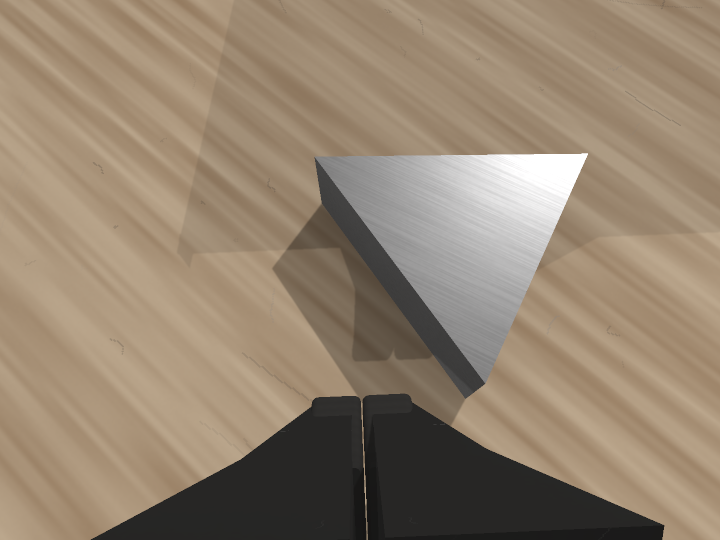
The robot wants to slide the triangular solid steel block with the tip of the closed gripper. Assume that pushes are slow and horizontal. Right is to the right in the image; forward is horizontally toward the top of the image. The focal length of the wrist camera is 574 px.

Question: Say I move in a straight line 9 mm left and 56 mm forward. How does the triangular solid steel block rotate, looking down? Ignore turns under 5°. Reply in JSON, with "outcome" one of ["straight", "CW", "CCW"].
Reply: {"outcome": "CW"}
